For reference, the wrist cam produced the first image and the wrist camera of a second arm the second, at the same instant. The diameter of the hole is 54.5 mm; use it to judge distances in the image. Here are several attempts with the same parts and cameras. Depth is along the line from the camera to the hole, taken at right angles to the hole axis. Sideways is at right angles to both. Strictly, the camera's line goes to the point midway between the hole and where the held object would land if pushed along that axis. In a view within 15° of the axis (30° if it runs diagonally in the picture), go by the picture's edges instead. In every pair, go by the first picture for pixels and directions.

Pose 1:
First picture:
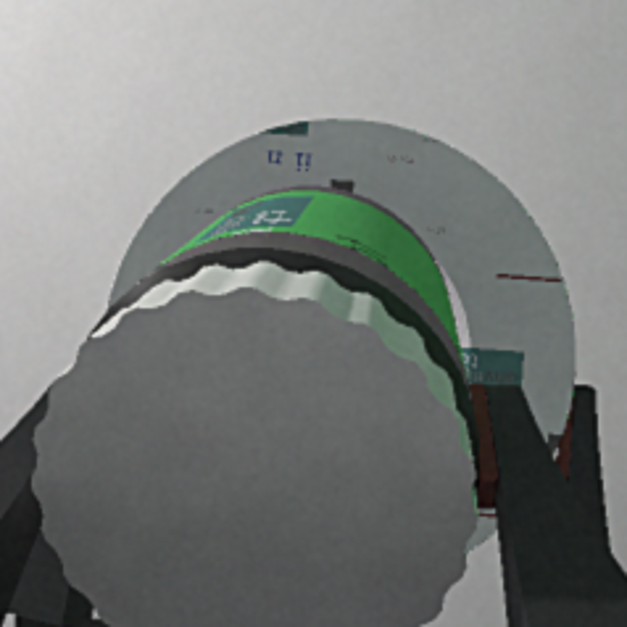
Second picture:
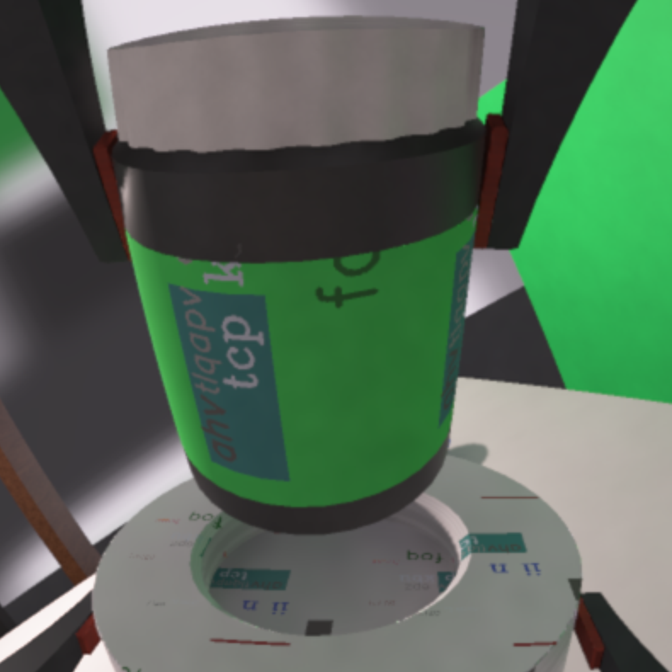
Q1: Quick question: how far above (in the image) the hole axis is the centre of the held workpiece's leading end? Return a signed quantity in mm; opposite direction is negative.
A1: +4

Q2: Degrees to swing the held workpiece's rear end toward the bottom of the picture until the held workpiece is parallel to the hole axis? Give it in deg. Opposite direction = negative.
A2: -21

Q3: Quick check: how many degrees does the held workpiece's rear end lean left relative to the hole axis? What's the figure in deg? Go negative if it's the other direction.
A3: -1
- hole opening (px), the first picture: [329, 349]

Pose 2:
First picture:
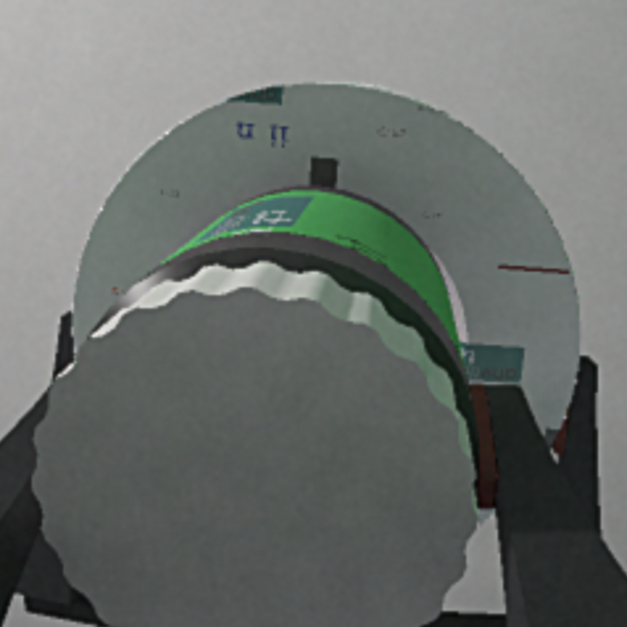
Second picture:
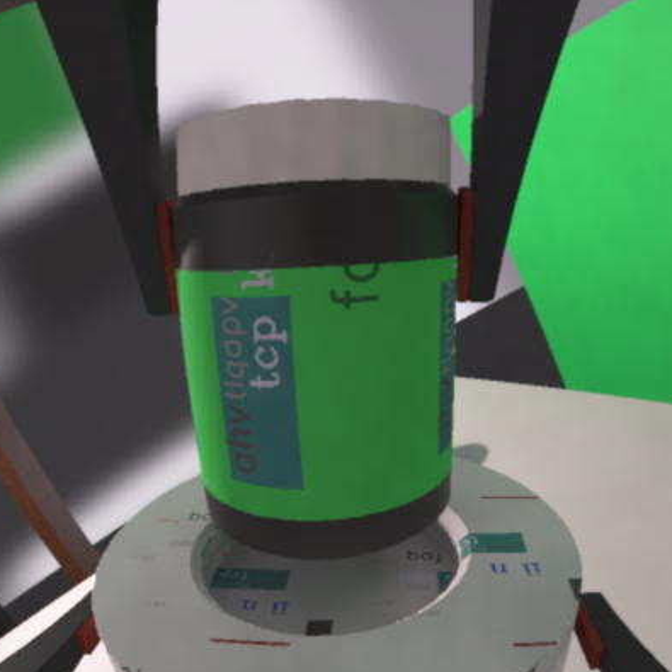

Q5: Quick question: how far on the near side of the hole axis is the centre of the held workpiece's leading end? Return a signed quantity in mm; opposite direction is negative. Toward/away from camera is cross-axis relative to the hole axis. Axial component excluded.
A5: +6

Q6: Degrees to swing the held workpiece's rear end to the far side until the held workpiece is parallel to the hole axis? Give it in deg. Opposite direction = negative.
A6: 0

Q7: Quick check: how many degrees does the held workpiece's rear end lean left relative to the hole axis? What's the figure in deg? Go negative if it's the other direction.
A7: 0
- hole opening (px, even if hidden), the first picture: [315, 345]

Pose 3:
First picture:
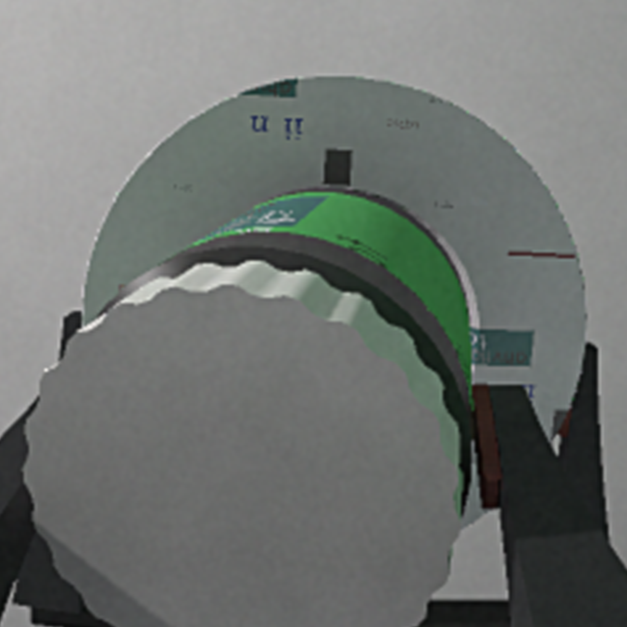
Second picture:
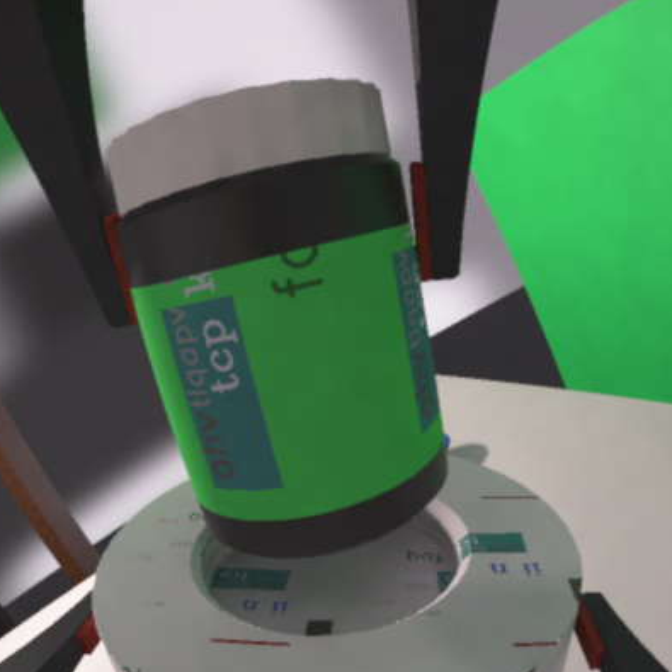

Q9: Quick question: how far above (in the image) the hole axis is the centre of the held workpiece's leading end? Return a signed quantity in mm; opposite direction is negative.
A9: +5

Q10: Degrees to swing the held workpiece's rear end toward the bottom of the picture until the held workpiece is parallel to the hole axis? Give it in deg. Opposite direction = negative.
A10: -1

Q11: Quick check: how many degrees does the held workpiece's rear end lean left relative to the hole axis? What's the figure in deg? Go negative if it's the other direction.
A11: +9
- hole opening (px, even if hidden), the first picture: [331, 336]

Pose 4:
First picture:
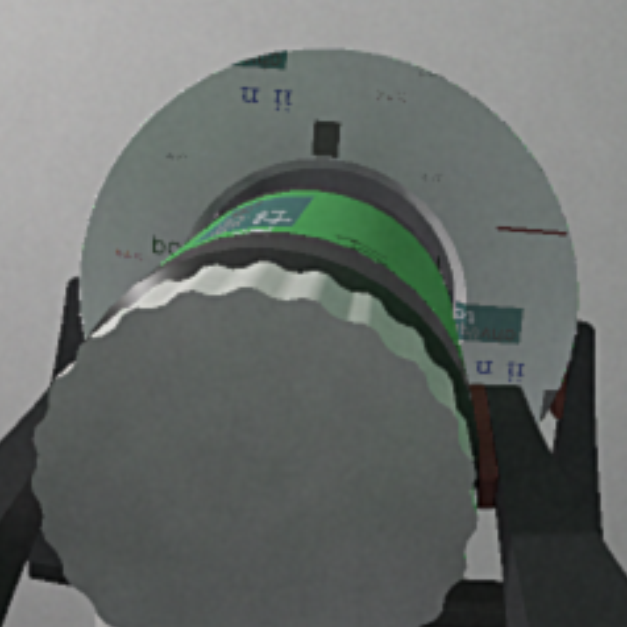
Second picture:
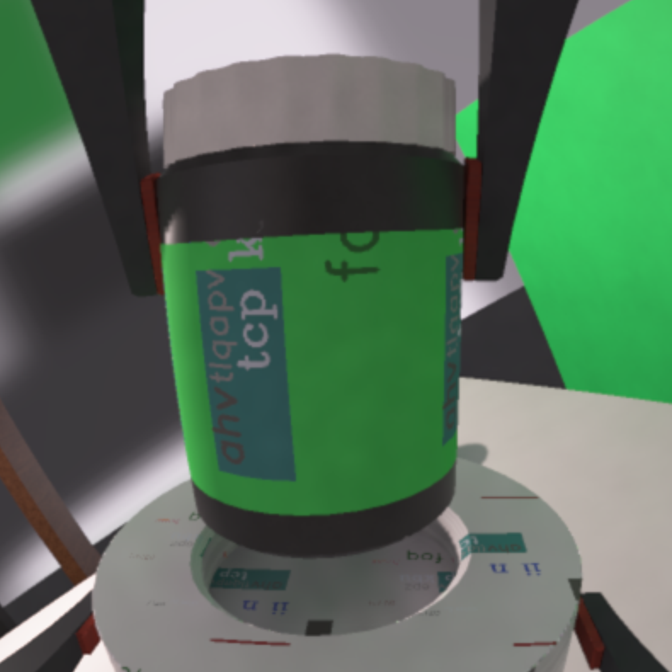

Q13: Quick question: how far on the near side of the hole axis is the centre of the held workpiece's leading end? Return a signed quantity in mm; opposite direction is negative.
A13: 0

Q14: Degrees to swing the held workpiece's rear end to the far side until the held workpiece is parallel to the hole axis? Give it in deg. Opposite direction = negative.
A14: 0

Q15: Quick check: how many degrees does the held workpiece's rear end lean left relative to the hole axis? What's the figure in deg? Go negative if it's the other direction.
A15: 0
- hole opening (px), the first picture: [318, 306]

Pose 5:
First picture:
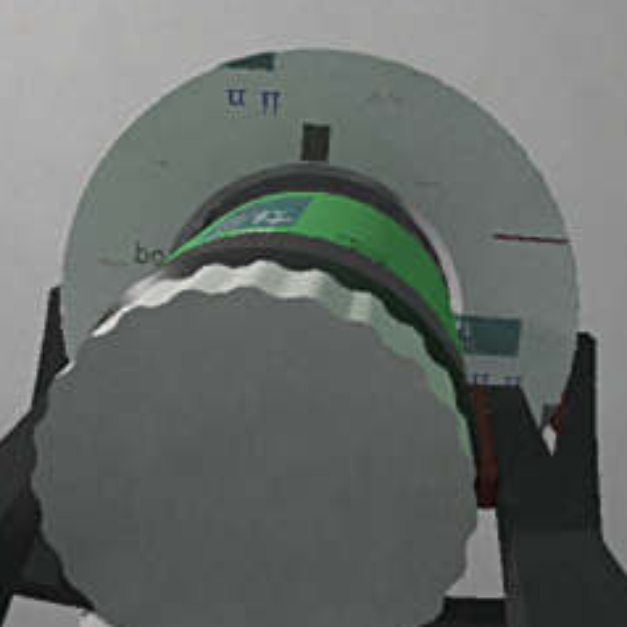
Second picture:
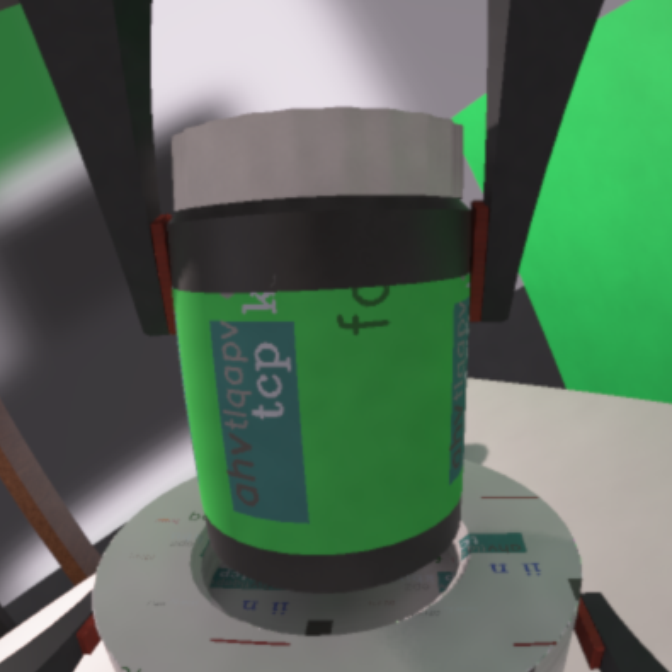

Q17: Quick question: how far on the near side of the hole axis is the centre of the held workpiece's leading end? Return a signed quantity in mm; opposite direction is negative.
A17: +1

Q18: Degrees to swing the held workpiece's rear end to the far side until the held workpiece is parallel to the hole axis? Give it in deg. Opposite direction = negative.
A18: 0

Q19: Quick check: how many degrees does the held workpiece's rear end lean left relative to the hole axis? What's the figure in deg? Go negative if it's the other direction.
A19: 0
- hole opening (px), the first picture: [307, 317]
